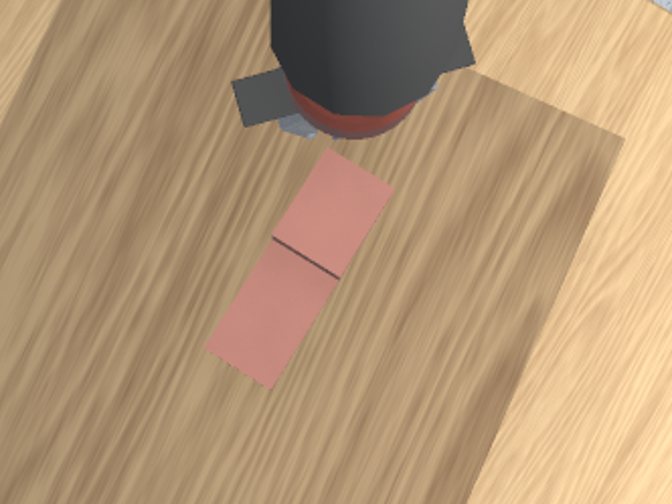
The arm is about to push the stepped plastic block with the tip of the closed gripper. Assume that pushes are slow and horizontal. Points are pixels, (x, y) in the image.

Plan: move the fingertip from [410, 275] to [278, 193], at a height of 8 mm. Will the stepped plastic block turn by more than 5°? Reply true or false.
true
